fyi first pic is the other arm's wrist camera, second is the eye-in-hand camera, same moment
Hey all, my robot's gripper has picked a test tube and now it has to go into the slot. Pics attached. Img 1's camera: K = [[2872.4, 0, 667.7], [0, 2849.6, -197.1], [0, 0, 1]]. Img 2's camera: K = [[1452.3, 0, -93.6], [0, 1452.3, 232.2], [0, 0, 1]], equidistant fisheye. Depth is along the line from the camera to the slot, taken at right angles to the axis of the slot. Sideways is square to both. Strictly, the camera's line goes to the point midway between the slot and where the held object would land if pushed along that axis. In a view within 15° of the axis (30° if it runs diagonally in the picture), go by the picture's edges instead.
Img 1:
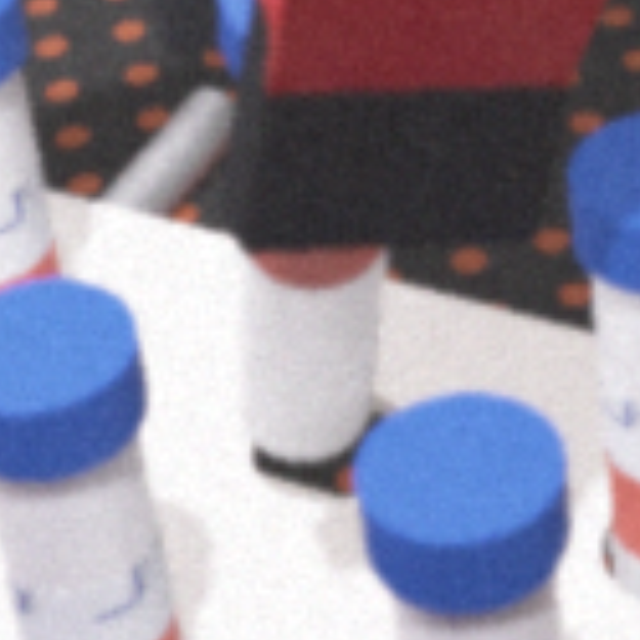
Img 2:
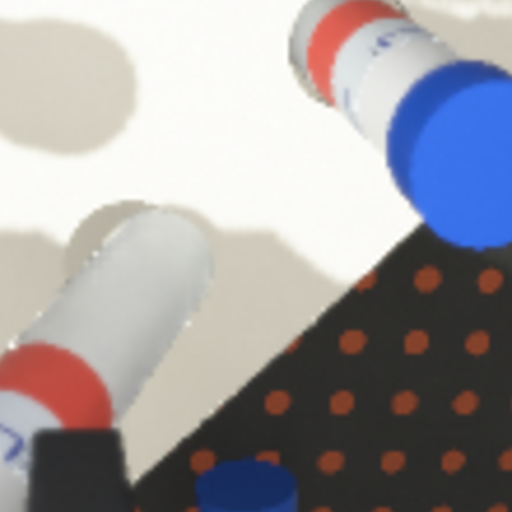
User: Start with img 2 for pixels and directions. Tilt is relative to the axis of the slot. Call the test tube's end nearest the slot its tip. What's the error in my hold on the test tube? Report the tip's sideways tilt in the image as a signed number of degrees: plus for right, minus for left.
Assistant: 24°

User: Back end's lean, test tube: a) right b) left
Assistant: b

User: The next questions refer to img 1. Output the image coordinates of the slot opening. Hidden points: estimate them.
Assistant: [330, 443]

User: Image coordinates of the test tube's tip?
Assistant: [304, 400]

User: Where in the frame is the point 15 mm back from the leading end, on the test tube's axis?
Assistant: [308, 327]

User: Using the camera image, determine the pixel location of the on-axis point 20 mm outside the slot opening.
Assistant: [304, 261]

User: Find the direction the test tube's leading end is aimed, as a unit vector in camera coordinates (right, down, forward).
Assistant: [-0.12, 0.57, 0.81]

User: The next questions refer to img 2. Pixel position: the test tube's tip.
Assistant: [163, 259]

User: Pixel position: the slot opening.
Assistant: [127, 261]

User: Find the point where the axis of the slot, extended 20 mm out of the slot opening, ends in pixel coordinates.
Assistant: [158, 342]

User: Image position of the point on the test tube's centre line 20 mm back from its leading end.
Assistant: [102, 337]

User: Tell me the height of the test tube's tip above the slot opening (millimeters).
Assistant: 2.4

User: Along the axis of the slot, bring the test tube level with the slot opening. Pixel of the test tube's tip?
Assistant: [159, 250]

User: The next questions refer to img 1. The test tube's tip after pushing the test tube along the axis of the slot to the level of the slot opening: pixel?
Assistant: [307, 421]

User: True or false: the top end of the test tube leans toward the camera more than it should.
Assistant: True

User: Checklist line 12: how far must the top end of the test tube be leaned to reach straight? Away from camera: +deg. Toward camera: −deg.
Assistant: 25°
